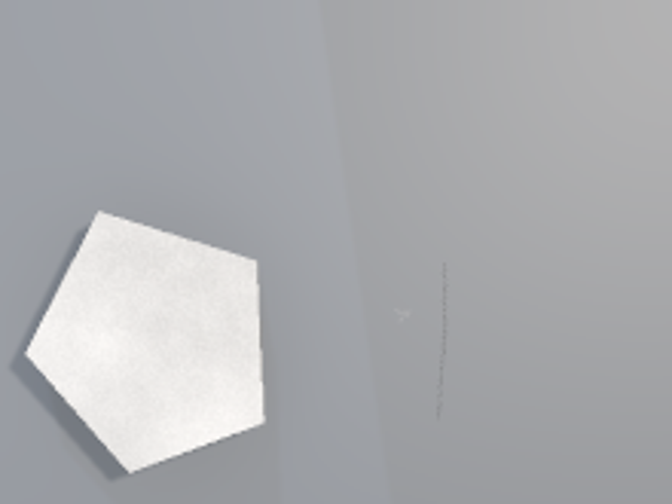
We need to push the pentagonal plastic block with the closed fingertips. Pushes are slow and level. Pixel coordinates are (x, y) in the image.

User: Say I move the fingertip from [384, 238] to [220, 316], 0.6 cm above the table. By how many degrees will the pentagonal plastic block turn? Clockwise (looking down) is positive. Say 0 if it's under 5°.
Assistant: 0
